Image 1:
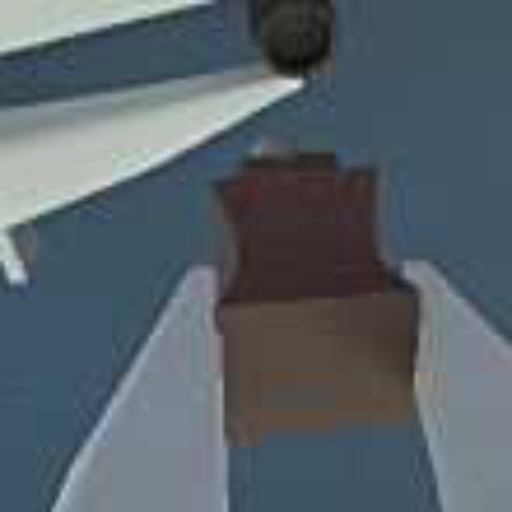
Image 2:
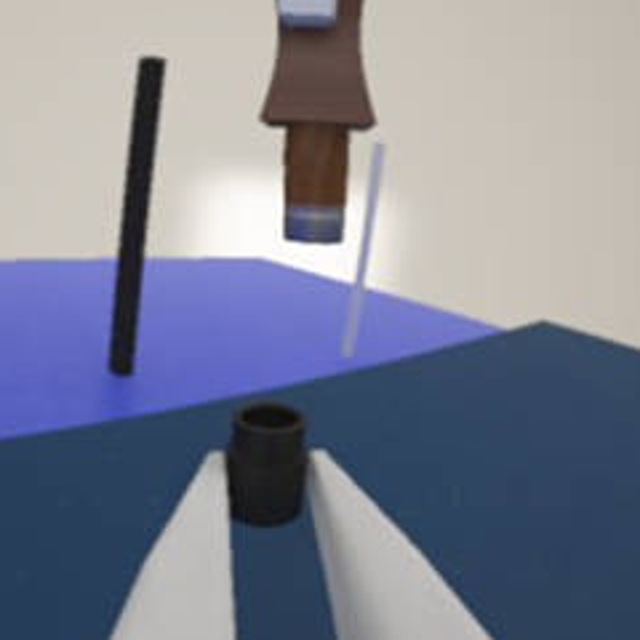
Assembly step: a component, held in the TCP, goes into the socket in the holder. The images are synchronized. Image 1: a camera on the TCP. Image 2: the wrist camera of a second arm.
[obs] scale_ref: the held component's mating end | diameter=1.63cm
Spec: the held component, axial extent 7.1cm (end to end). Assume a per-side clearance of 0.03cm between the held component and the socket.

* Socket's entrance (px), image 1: (299, 41)
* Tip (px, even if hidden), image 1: (284, 165)
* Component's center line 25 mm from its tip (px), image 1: (294, 223)
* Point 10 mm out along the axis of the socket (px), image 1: (302, 55)
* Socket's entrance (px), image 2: (269, 415)
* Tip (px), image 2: (313, 241)
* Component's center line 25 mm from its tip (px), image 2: (317, 142)
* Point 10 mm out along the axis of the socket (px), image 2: (271, 383)
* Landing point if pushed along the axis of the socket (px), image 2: (299, 430)
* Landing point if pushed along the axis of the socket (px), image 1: (268, 76)

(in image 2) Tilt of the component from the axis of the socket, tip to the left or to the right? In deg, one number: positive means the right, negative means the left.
0.0

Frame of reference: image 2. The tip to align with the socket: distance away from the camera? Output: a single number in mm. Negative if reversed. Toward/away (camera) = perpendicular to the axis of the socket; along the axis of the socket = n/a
+9

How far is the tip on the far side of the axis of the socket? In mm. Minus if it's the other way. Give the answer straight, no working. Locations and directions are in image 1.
+8

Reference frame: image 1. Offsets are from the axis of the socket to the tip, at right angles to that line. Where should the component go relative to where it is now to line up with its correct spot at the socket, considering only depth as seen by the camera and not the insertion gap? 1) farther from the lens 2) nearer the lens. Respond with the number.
2
